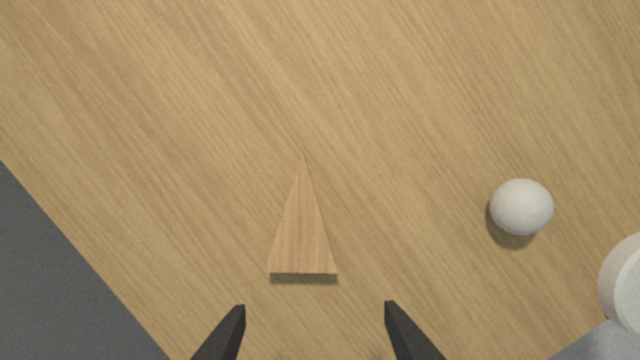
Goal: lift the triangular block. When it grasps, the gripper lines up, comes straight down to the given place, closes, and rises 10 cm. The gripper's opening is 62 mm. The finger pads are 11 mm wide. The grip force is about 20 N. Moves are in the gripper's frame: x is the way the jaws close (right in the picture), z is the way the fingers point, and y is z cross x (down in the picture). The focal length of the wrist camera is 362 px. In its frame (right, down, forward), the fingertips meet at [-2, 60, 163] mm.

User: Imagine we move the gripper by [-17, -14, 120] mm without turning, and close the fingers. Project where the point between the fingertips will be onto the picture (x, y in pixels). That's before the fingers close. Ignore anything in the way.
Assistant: [291, 219]

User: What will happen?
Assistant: It's held firmly, and lifts cleanly.

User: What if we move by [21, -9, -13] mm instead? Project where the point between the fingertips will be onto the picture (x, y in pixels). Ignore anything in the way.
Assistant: [365, 306]

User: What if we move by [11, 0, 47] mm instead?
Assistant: [332, 272]
